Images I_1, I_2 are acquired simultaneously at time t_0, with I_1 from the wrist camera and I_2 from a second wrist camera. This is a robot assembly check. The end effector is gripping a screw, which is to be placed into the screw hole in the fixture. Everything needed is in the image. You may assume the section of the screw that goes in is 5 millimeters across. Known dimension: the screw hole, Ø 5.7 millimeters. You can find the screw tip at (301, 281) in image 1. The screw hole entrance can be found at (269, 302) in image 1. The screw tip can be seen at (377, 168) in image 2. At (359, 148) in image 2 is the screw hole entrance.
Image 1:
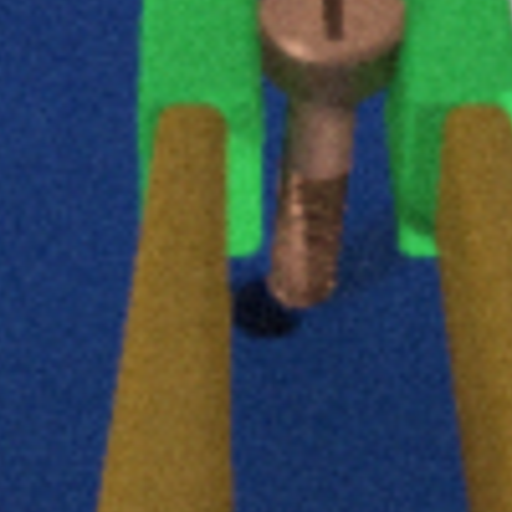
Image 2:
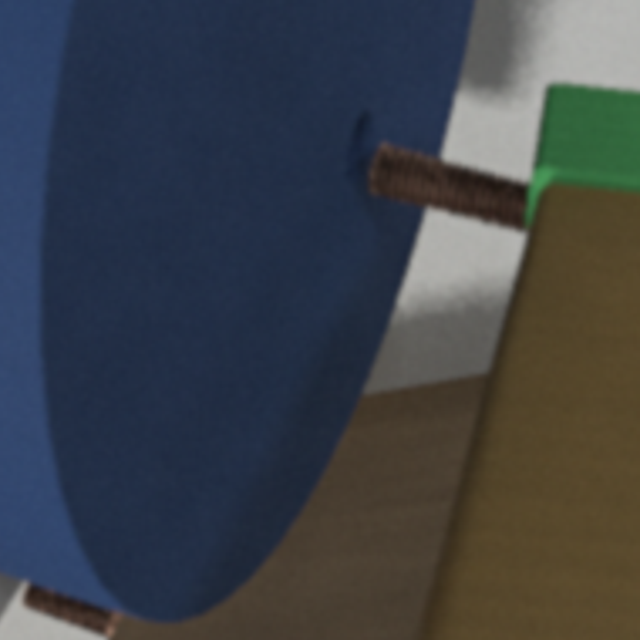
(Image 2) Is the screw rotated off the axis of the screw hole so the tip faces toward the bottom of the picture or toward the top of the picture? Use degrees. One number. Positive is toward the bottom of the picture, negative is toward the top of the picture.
-2
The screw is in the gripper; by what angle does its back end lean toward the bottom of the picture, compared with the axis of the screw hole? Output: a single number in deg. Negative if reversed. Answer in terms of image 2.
+2
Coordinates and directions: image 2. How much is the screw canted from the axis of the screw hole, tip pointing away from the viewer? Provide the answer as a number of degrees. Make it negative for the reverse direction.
-1
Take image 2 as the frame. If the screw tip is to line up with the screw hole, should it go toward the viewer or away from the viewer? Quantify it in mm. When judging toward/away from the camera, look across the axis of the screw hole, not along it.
2.1 mm toward
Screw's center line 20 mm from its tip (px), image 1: (321, 108)
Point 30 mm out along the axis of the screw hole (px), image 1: (279, 30)
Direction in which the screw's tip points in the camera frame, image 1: [-0.03, 0.70, 0.71]
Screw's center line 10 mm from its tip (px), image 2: (481, 195)
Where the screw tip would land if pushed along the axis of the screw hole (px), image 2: (362, 164)
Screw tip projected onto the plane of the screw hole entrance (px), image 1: (301, 293)
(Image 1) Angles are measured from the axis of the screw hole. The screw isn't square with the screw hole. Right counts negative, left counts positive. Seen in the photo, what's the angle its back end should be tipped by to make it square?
2°
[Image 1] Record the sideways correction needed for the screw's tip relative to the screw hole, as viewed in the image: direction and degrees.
Right, 2°
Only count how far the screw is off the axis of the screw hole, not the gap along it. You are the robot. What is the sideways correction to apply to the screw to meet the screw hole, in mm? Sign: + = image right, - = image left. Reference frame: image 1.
-2.3 mm
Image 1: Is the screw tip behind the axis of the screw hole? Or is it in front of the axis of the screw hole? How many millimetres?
1.0 mm behind
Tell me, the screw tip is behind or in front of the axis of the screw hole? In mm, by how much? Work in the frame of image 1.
1.0 mm behind
